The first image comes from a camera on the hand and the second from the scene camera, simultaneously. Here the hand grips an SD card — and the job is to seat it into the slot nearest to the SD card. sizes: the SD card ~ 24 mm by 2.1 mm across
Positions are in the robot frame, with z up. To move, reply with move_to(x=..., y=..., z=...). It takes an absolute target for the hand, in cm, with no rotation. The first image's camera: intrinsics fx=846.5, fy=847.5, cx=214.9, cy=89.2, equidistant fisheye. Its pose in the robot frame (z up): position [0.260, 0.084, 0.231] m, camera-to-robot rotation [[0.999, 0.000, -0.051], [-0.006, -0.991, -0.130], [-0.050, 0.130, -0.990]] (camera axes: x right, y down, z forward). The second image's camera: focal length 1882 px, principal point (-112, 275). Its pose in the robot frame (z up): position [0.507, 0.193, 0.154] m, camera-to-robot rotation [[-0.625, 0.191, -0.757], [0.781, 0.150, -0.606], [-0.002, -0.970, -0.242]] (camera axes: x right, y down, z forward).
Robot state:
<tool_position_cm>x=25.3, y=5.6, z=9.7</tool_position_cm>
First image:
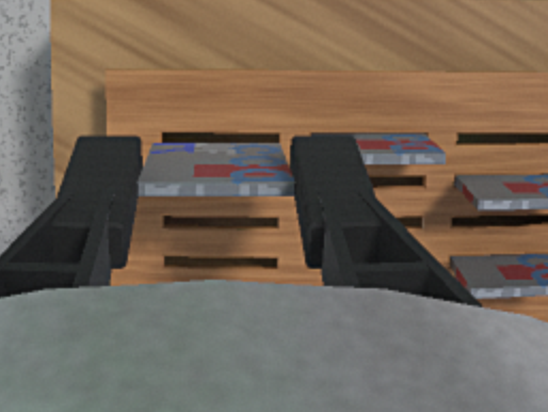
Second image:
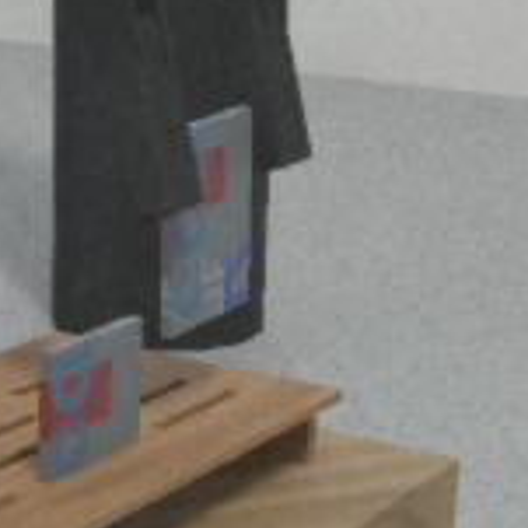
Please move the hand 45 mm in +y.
move_to(x=25.3, y=10.1, z=9.7)
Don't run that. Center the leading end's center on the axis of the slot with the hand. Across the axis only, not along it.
move_to(x=25.3, y=5.5, z=9.7)
